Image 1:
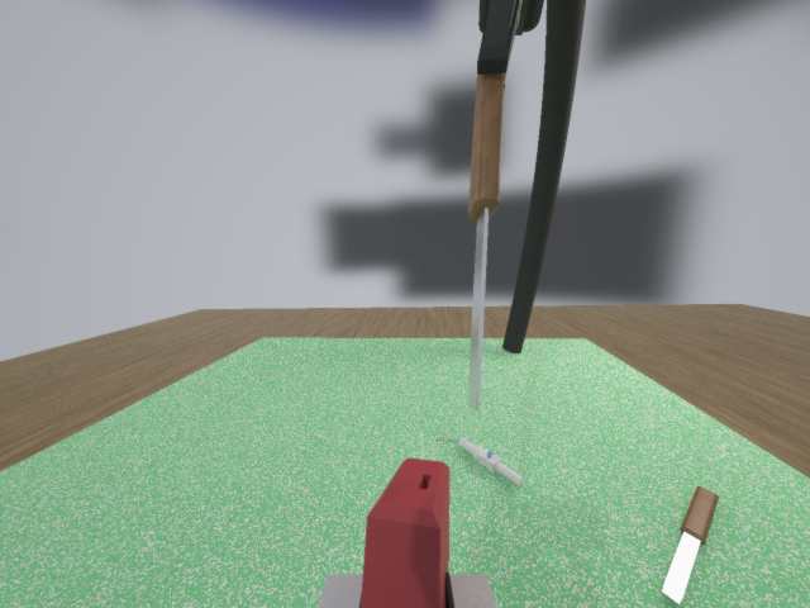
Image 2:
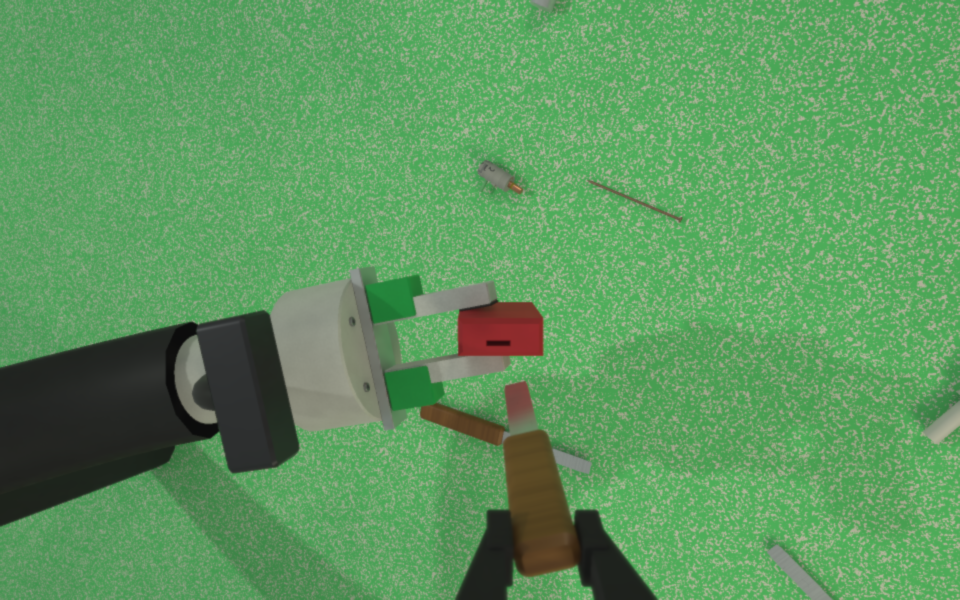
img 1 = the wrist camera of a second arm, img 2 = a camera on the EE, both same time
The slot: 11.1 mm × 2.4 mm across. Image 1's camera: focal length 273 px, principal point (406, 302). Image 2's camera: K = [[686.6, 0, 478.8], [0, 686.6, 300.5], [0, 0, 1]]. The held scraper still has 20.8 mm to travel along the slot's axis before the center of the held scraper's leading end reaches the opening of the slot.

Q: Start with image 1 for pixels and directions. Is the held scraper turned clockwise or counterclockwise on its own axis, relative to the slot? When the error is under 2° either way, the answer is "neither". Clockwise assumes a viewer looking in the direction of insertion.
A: Counterclockwise
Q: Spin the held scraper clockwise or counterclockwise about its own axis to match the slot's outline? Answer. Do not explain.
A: Clockwise
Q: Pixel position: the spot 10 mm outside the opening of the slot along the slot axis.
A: (426, 444)
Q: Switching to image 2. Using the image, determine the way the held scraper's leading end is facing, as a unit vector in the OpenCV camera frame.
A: [0.00, -0.16, 0.99]
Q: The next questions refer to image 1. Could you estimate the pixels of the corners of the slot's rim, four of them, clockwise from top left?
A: (423, 473), (431, 474), (426, 489), (418, 487)
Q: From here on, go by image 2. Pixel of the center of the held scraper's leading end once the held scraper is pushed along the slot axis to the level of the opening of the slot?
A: (513, 373)
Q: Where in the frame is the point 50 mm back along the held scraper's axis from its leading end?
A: (522, 422)
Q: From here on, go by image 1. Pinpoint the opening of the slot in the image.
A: (425, 480)
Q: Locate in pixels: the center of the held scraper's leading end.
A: (473, 408)
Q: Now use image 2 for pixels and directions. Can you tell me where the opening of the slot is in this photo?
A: (498, 343)
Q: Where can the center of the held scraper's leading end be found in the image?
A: (515, 383)
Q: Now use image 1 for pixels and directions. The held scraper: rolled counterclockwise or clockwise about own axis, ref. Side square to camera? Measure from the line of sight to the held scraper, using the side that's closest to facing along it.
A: Counterclockwise
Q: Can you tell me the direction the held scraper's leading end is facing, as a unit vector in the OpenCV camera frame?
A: [-0.10, 0.97, -0.21]
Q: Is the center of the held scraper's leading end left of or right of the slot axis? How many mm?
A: Right, 15 mm
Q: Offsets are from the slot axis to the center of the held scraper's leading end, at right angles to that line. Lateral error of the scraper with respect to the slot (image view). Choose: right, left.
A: Right
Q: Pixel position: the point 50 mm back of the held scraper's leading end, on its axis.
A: (480, 266)
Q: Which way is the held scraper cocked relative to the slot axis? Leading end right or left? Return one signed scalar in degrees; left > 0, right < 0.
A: 3.3
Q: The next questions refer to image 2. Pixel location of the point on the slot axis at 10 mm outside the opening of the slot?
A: (499, 347)
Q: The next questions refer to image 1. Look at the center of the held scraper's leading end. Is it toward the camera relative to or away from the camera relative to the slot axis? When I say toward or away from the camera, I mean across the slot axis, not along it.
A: Away
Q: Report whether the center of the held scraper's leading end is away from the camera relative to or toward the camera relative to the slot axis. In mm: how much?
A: Away, 6 mm
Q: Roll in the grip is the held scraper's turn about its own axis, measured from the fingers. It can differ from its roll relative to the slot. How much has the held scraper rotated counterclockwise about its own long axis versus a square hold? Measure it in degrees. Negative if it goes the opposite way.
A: 13.5
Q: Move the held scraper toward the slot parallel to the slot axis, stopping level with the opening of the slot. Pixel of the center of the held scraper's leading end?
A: (473, 478)
